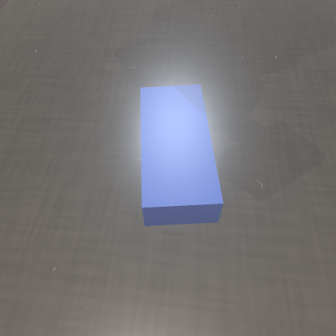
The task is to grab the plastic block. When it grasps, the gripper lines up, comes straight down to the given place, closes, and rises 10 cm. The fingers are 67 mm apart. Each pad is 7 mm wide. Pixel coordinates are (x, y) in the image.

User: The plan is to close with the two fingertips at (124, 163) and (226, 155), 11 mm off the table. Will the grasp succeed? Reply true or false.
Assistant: true
